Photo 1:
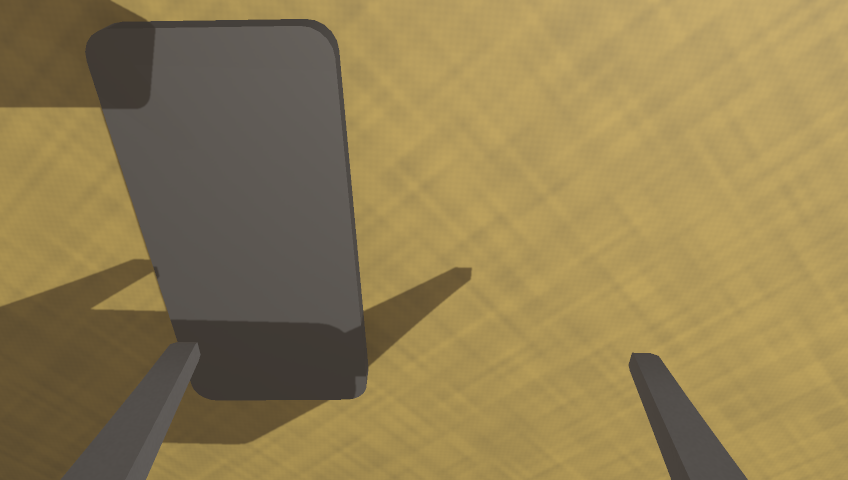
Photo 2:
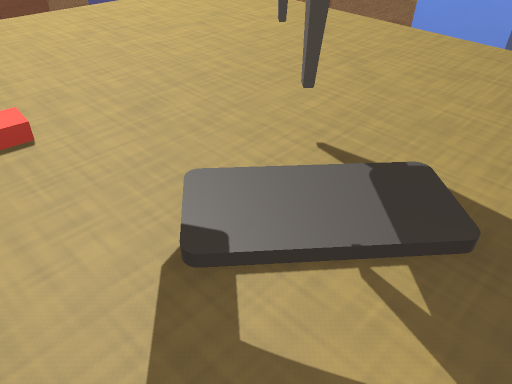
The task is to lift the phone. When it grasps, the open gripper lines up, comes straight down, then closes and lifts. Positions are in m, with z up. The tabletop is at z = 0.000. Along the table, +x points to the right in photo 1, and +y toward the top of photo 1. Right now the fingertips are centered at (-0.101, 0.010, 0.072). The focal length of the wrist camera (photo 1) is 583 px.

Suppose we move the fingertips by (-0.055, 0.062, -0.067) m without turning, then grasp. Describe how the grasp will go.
A finger catches its edge, and pushes it aside.
